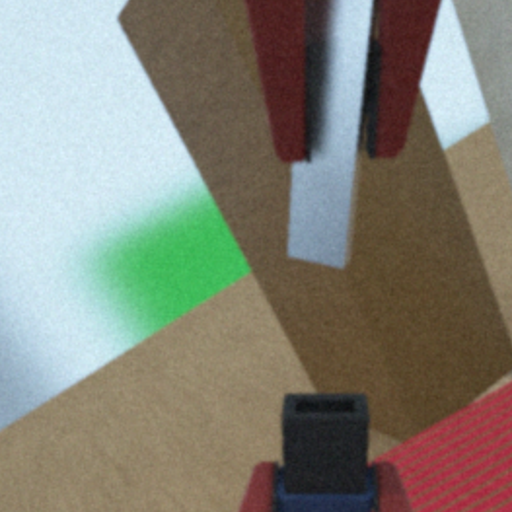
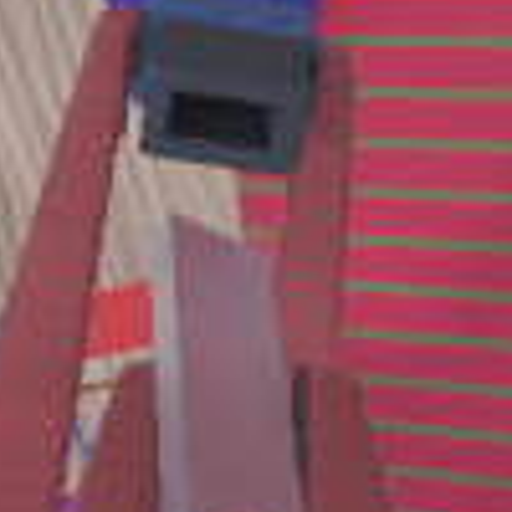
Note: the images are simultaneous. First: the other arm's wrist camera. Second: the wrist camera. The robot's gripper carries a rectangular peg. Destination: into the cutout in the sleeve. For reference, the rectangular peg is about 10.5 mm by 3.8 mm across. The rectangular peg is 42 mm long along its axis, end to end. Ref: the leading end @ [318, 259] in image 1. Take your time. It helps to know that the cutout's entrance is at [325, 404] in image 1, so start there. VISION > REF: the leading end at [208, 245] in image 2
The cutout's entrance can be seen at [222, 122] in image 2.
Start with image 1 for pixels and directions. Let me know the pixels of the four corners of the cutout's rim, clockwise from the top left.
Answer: [296, 398], [354, 398], [355, 410], [295, 410]
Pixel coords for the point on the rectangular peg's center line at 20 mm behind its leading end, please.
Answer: [328, 143]
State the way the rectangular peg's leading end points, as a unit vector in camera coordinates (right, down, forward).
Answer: [-0.08, 0.80, 0.60]
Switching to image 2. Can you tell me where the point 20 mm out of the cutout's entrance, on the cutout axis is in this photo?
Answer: [222, 192]
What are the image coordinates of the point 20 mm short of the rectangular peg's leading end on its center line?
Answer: [221, 375]
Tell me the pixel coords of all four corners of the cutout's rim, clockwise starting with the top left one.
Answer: [172, 92], [280, 109], [271, 153], [165, 136]
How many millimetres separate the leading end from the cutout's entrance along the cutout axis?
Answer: 30 mm
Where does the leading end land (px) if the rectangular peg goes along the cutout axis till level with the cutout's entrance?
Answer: [210, 131]
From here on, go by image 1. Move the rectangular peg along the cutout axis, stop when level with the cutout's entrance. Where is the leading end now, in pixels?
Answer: [319, 407]
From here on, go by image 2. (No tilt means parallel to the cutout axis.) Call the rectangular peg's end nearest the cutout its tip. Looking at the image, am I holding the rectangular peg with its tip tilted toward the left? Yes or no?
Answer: Yes
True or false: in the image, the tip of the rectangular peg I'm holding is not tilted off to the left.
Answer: False
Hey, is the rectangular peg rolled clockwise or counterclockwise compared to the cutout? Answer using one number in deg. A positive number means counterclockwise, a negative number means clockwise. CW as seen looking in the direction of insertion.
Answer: -19
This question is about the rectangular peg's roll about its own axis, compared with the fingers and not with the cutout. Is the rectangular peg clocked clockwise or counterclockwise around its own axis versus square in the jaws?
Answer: clockwise
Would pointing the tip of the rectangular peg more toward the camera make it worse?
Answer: Yes
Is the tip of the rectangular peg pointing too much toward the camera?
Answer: Yes
